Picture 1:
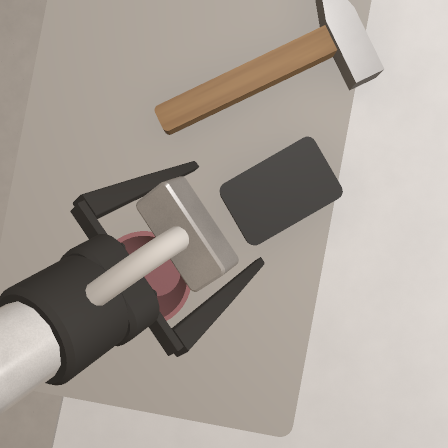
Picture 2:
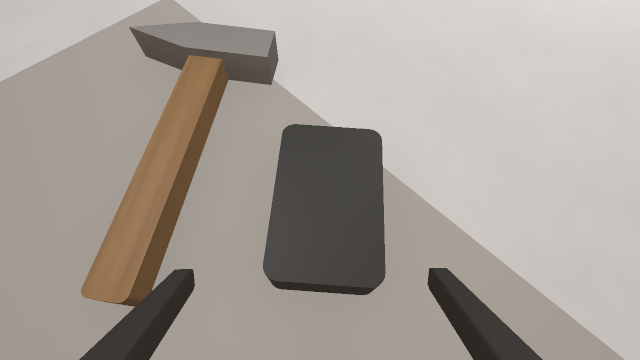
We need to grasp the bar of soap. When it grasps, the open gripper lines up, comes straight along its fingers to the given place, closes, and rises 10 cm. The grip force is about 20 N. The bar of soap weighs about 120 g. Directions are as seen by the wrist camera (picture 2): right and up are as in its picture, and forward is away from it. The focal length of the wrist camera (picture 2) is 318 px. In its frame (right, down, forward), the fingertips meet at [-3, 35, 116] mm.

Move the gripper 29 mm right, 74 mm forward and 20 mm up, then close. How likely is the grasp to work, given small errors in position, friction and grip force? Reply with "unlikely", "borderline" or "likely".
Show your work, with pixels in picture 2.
Open fingertips: [292, 205] and [435, 205]
Their height above the table: 11 mm
Way in: a finger hits the bar of soap at [288, 226].
Answer: unlikely
